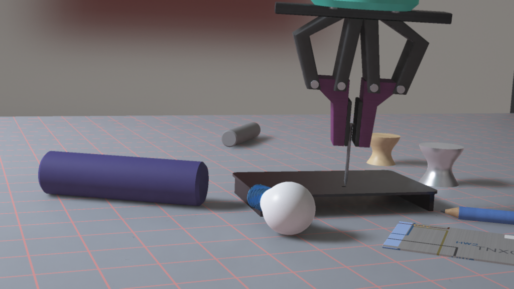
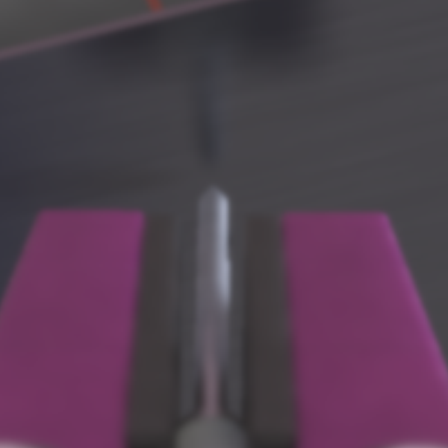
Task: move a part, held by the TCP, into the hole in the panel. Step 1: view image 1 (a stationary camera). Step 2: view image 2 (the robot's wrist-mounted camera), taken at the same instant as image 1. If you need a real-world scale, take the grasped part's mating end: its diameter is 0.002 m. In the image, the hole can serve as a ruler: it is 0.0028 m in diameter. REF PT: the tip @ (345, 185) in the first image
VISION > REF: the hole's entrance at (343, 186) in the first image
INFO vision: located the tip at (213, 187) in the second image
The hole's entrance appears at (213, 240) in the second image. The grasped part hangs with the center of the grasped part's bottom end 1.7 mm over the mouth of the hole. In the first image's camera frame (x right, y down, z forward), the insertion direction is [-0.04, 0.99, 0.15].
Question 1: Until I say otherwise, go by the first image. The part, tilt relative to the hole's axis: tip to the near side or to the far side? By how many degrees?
4.8 degrees to the far side

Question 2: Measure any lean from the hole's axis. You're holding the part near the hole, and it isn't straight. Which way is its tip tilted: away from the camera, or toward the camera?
away

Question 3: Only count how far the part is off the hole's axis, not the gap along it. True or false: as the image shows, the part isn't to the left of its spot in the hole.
True

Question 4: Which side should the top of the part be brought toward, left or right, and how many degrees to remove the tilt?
Left, 1.8°

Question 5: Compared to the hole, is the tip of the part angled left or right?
Left.

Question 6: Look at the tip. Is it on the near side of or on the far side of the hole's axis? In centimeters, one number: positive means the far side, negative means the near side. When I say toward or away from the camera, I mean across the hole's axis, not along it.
-0.55

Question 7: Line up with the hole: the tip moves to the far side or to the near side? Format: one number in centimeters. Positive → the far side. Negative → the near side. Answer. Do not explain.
+0.55
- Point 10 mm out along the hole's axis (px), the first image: (344, 170)
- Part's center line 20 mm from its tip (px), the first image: (348, 153)
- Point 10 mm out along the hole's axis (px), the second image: (215, 307)
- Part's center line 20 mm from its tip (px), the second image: (212, 307)
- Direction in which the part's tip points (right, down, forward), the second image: [-0.02, -0.42, 0.91]
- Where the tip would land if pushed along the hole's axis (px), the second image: (212, 177)
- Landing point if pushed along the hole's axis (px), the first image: (345, 188)
